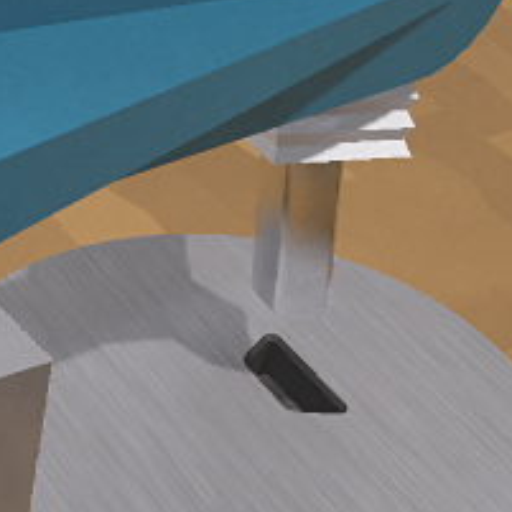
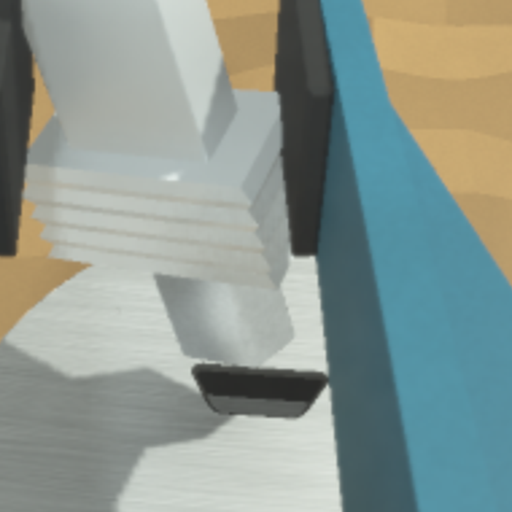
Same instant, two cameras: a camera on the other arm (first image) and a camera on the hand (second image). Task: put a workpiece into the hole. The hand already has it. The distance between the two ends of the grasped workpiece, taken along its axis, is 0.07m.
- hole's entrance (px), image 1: [288, 377]
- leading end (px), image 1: [283, 298]
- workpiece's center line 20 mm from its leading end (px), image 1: [298, 132]
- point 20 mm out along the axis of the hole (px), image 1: [319, 242]
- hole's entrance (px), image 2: [258, 391]
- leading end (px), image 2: [228, 345]
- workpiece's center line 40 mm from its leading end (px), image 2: [137, 84]
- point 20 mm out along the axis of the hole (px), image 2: [267, 292]
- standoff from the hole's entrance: 9.4 mm
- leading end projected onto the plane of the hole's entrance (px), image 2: [226, 389]
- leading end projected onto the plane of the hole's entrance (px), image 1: [271, 359]

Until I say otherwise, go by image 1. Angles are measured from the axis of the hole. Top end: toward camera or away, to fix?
toward

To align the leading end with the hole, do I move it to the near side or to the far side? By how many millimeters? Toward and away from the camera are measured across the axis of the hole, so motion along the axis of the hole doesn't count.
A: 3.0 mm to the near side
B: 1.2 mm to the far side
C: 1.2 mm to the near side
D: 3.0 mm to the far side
A

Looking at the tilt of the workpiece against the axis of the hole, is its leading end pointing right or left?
right

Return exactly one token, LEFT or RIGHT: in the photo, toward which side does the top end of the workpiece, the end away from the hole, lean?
LEFT

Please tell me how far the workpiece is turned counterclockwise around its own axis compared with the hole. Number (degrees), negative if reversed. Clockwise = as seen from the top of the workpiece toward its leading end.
-17.0

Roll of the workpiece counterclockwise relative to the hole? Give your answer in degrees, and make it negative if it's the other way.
-17.0
